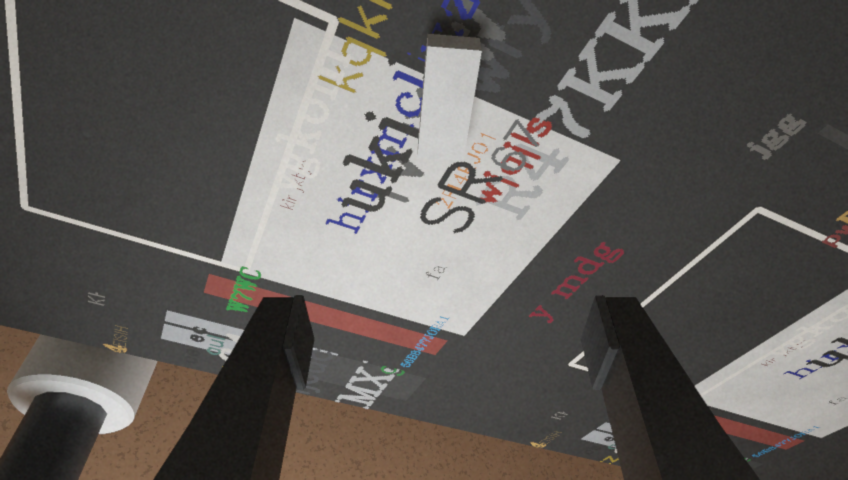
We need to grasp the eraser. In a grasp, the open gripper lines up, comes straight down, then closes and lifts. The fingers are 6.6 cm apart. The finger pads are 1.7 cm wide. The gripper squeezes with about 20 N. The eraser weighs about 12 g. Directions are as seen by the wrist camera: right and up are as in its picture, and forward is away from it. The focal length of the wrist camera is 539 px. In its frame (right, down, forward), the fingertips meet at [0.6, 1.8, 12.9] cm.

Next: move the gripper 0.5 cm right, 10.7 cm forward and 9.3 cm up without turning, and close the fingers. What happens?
It's held firmly, and lifts cleanly.

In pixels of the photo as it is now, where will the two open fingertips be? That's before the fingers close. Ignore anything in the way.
[373, 69] and [525, 69]

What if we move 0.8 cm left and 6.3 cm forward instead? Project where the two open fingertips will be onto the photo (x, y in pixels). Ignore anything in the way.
[325, 291] and [511, 291]
